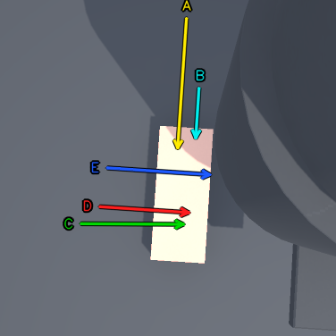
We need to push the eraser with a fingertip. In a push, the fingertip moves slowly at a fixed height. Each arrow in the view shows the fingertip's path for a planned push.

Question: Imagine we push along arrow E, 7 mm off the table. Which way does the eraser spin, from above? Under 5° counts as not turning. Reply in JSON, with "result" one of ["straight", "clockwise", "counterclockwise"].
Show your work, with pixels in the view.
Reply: The push goes from (107, 167) to (209, 174).
In the view, it goes mostly right.
The center of mass is at (182, 194).
The push's line passes above the center of mass.
Pushing right, above the center of mass, turns it clockwise.
Answer: {"result": "clockwise"}
